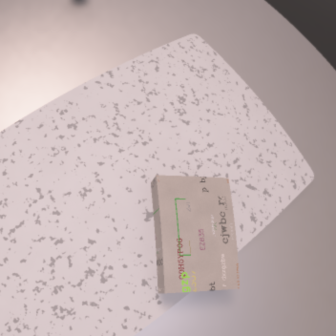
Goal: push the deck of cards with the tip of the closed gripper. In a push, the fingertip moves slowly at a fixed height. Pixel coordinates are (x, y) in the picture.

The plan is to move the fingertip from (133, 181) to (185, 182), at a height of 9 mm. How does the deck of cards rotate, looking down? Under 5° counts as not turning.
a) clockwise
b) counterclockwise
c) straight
a
